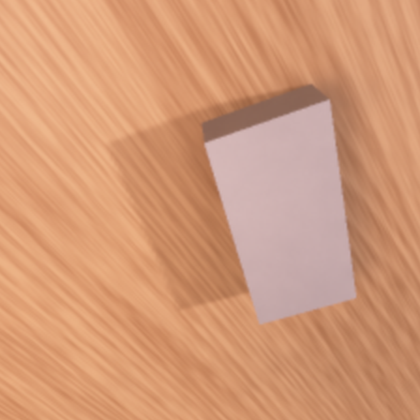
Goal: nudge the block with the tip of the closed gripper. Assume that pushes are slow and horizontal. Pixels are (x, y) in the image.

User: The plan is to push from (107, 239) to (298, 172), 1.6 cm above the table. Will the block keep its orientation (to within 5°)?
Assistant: No
